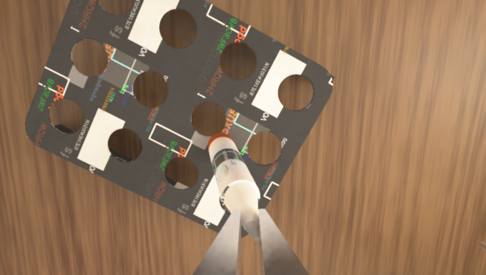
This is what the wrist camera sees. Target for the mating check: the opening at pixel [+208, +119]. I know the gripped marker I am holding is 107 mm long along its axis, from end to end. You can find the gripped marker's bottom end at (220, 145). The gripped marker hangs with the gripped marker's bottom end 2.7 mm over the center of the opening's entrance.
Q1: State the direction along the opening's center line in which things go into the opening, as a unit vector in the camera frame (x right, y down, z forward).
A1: [0.00, -0.22, 0.98]
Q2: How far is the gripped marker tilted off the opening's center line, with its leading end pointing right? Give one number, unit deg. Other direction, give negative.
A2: -11
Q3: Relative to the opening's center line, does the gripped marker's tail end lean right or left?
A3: right
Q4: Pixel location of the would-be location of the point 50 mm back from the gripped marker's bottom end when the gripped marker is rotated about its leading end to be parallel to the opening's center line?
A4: (212, 166)
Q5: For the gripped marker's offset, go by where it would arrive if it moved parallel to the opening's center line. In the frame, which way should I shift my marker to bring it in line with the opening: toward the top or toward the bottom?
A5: top
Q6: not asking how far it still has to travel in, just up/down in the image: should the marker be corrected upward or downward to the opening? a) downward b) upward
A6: b
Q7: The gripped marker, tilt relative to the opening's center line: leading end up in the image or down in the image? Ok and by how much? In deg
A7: up, 5 deg
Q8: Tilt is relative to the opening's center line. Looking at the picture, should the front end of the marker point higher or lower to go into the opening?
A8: lower
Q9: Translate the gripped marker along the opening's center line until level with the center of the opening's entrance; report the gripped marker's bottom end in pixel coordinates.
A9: (220, 144)
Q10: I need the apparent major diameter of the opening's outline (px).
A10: 36 px
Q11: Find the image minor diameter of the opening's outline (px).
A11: 34 px
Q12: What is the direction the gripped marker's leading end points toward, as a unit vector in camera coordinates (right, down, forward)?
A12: [-0.19, -0.30, 0.93]
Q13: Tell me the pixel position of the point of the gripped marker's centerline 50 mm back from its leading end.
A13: (231, 174)
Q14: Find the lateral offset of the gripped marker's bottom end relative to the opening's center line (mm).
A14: 18 mm
